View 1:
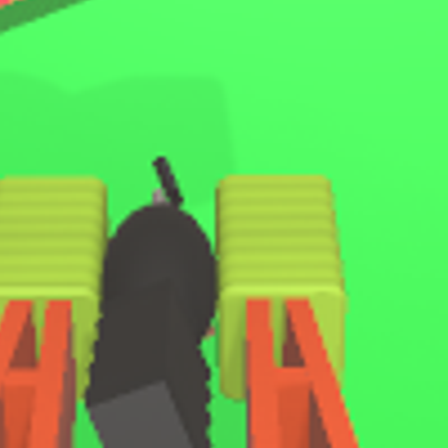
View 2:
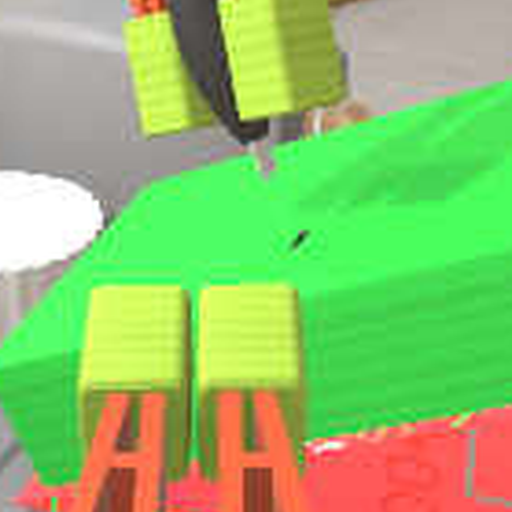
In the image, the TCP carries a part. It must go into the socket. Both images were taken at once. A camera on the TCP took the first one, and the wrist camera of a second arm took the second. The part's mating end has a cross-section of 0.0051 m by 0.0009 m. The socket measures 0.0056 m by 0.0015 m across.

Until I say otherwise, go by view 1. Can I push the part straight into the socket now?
Yes. It's lined up and straight, so slide it straight in.
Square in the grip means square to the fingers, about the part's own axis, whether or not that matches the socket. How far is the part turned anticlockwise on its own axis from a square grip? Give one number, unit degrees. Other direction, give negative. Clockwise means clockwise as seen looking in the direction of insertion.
21
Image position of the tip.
(166, 211)
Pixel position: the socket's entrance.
(168, 182)
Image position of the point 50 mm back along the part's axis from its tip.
(148, 431)
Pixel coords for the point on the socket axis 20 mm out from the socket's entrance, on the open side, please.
(163, 243)
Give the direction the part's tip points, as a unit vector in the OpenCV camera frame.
[0.02, -0.20, 0.98]
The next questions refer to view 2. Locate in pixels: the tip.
(271, 173)
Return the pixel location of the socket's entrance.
(300, 238)
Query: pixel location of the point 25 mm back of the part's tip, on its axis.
(202, 13)
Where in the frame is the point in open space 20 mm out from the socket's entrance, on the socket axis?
(247, 115)
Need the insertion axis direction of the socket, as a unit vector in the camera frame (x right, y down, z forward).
[0.39, 0.88, 0.26]
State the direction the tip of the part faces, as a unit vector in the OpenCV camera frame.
[0.39, 0.88, 0.26]
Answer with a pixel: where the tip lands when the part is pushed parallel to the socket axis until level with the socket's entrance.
(299, 239)
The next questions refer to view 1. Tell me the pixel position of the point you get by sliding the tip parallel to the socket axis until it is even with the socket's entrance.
(168, 180)
